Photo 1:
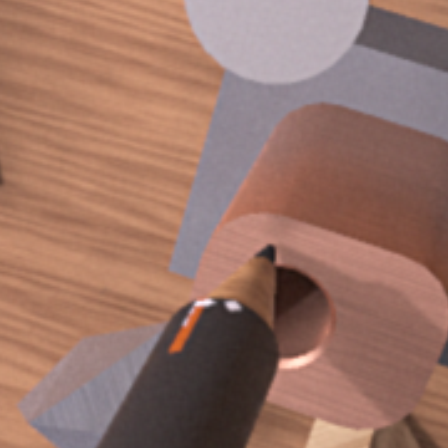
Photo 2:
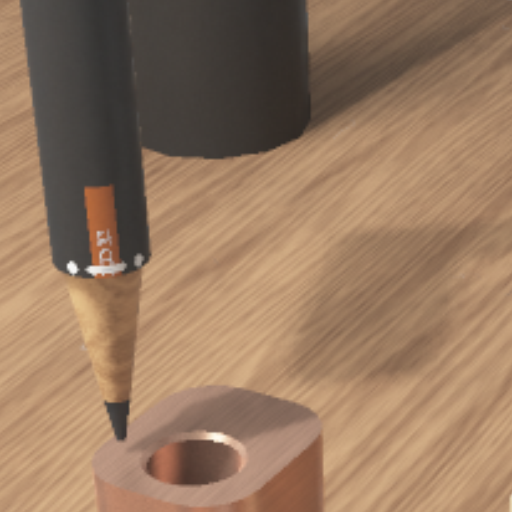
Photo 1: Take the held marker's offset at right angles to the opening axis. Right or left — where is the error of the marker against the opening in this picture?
Left
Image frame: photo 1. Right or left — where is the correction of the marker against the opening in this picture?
Right
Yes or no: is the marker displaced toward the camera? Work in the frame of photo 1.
Yes
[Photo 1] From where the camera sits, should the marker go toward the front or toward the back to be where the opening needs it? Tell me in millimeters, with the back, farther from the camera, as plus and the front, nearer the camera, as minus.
+12 mm
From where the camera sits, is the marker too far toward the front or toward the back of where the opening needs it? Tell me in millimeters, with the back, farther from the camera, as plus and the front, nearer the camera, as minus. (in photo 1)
-12 mm
